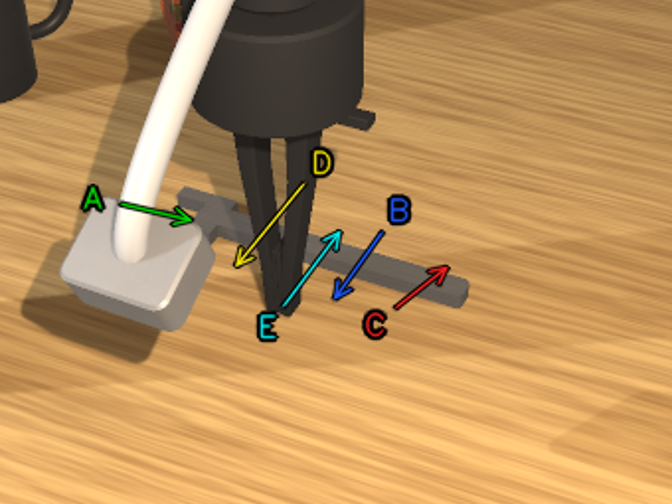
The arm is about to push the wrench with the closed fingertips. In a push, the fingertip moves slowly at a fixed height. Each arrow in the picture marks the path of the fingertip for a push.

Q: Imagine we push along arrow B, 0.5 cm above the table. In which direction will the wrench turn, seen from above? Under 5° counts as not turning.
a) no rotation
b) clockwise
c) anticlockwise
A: b

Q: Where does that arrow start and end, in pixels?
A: From (381, 232) to (335, 297)
